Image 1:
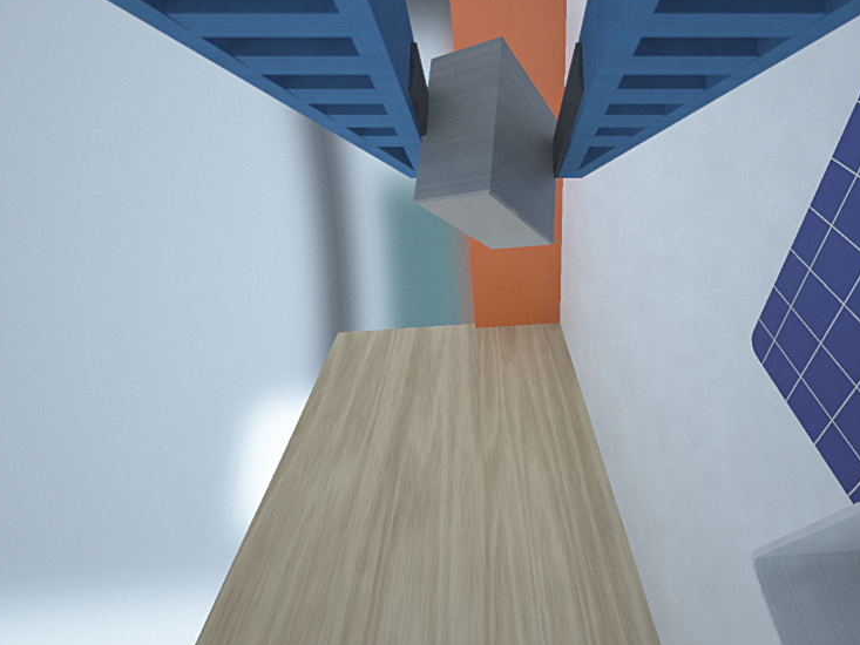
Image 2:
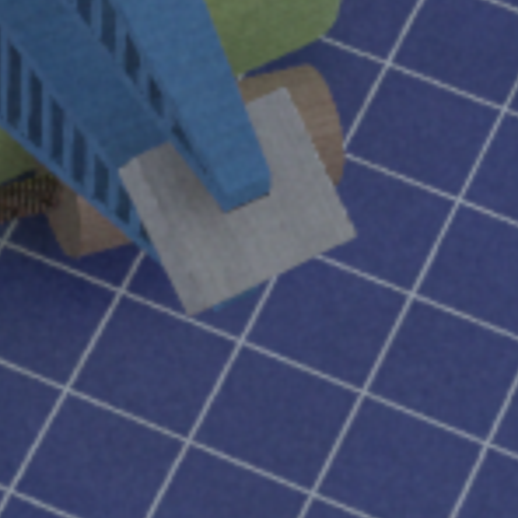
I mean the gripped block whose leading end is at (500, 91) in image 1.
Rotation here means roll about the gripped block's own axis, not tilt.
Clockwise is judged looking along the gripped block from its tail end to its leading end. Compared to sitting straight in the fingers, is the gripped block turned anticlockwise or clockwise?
anticlockwise

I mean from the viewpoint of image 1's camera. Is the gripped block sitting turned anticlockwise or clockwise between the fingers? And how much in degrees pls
anticlockwise, 27.4°

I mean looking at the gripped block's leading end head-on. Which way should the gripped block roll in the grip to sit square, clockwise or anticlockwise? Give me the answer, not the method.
anticlockwise
